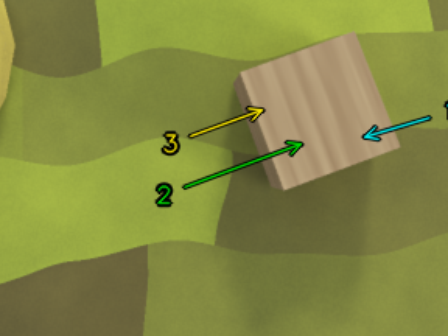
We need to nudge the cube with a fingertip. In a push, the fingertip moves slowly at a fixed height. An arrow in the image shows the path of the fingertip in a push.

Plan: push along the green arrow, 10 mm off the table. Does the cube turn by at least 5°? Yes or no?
Yes
